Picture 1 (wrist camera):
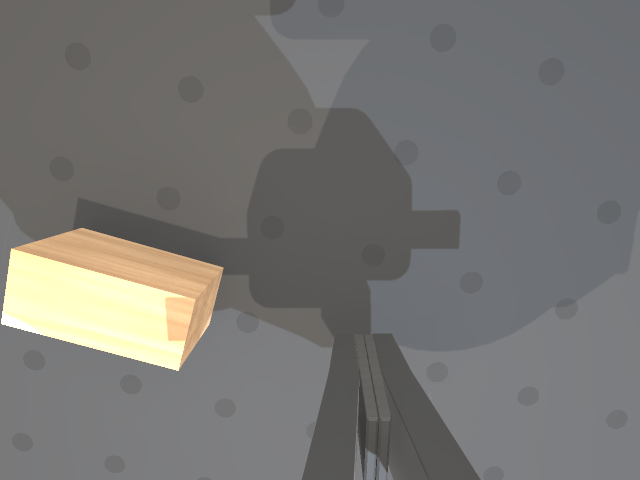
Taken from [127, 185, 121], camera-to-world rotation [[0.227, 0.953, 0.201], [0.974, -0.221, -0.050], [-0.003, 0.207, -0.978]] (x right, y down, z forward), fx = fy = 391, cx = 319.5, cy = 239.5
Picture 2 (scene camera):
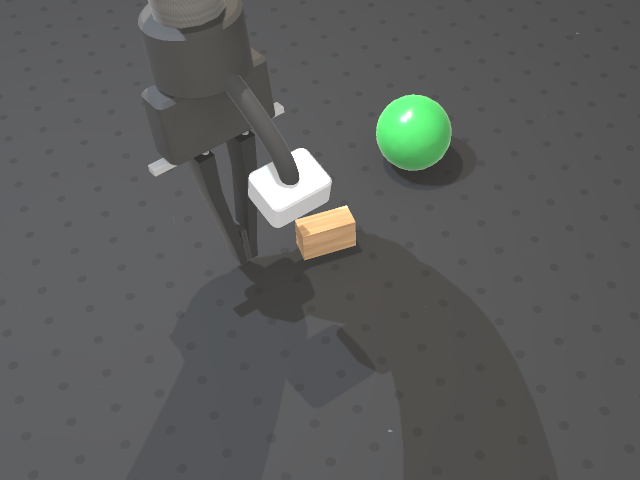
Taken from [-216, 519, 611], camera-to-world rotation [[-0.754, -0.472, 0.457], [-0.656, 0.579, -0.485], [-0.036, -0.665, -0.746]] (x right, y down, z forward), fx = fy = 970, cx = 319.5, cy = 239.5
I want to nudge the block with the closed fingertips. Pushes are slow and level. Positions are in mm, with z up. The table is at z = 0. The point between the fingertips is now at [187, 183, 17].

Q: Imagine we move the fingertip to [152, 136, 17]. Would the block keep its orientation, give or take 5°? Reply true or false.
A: false

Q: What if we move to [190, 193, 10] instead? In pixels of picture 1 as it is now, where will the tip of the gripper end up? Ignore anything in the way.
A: [392, 353]
